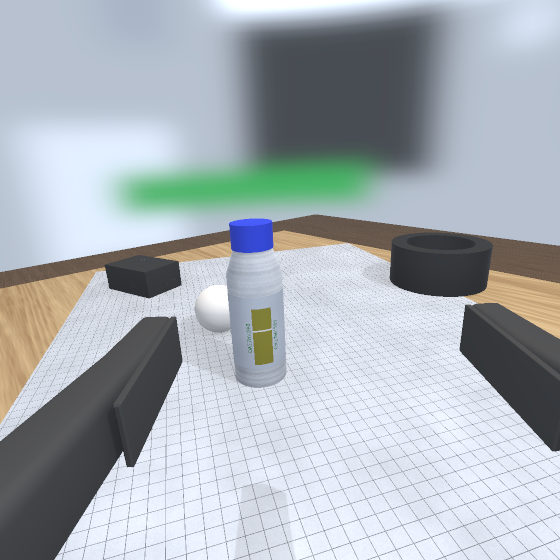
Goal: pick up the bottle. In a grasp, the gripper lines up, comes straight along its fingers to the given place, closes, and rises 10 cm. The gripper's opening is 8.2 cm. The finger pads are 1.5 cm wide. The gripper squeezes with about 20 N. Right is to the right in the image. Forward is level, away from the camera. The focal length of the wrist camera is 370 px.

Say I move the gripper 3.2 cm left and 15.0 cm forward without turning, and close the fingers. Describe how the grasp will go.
It's held firmly, and lifts cleanly.
